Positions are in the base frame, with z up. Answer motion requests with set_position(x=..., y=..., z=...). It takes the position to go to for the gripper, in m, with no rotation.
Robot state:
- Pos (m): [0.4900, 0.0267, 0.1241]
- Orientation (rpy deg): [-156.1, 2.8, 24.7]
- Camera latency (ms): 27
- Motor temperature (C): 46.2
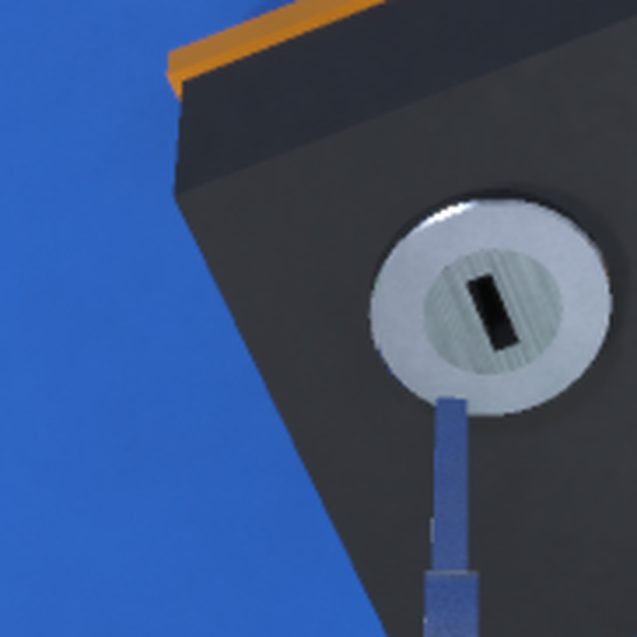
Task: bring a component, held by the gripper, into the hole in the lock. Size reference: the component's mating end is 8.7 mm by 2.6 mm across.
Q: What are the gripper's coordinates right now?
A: [0.4900, 0.0267, 0.1241]
